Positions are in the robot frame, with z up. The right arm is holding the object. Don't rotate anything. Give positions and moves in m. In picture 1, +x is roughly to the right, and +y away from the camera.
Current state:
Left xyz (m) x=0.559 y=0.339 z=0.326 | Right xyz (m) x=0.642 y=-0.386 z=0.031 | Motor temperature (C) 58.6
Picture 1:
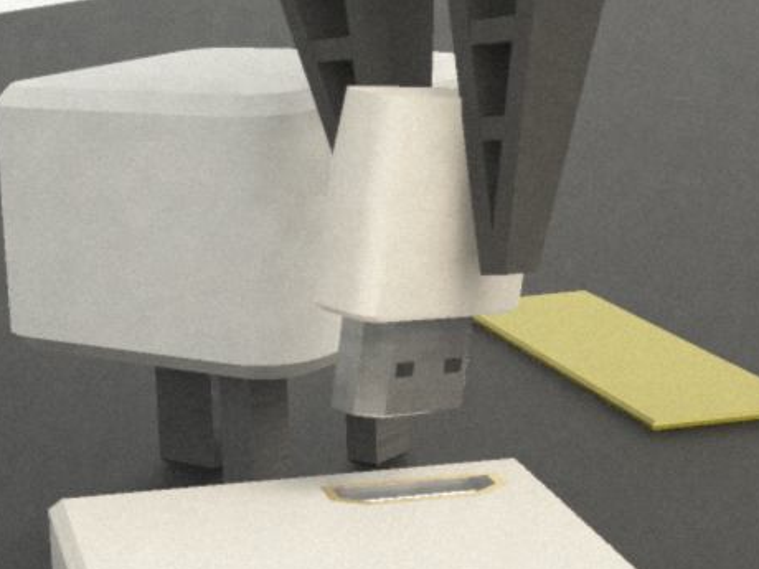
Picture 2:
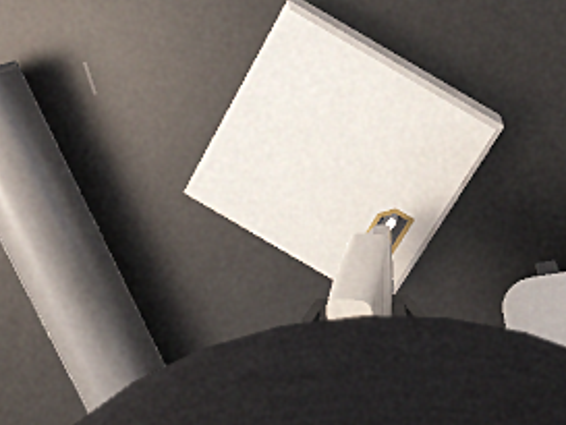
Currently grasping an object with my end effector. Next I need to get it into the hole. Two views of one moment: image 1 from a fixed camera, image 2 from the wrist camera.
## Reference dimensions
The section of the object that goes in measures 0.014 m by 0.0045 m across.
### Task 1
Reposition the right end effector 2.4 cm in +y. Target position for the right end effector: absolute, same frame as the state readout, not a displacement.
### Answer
x=0.642 y=-0.362 z=0.031
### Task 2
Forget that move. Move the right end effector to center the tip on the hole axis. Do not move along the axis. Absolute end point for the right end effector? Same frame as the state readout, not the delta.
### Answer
x=0.643 y=-0.386 z=0.031
